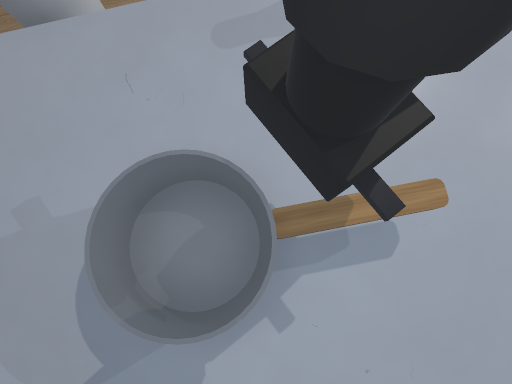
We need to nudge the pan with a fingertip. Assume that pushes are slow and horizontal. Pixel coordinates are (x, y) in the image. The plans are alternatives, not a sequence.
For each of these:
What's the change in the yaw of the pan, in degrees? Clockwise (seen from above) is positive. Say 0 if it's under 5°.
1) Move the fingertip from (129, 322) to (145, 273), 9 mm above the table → 15
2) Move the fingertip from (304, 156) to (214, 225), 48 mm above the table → 0
